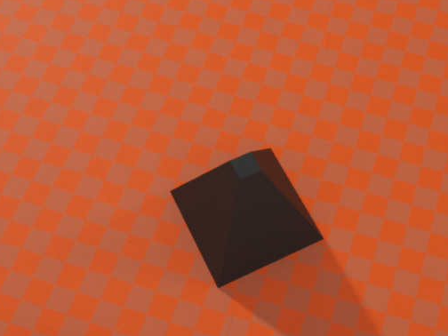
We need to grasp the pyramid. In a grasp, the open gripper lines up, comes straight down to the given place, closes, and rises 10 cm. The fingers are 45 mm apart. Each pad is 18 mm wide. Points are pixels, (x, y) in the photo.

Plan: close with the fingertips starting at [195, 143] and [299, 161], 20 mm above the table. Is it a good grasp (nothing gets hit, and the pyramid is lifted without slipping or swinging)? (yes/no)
no
